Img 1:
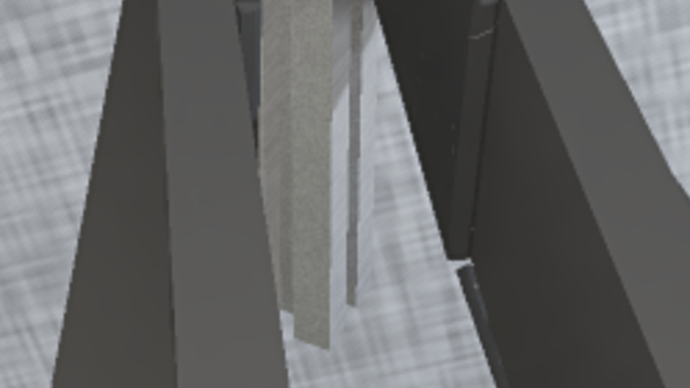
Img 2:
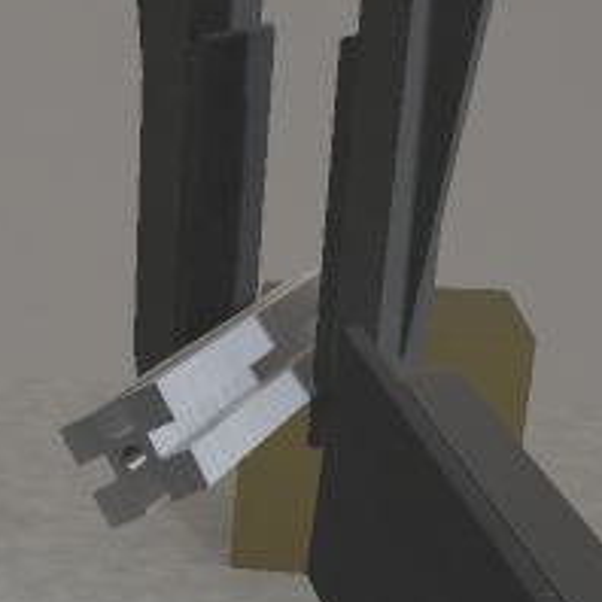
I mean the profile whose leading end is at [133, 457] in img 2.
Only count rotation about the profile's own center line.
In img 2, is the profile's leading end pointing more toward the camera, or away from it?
Toward

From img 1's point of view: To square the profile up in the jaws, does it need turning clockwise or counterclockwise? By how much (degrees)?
Counterclockwise, 31.2 deg
